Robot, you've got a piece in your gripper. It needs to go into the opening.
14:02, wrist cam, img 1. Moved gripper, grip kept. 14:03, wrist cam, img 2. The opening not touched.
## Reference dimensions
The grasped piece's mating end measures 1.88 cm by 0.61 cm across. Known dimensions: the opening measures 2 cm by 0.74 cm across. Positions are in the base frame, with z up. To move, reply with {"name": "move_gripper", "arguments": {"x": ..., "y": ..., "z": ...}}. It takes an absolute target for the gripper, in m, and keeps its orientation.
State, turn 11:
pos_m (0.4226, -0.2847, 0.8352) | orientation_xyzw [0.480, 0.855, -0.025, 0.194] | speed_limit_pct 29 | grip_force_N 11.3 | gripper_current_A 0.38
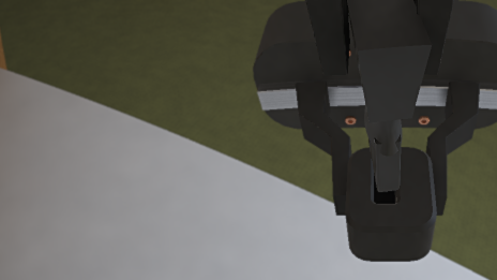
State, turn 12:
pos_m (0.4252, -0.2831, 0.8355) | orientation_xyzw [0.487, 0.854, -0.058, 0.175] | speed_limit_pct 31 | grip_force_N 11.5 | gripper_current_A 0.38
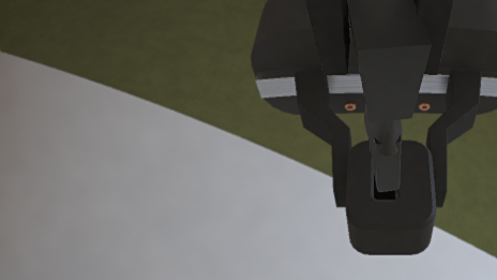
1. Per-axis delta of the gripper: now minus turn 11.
(0.0026, 0.0016, 0.0003)
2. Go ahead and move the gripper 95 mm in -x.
{"name": "move_gripper", "arguments": {"x": 0.3302, "y": -0.2831, "z": 0.8355}}
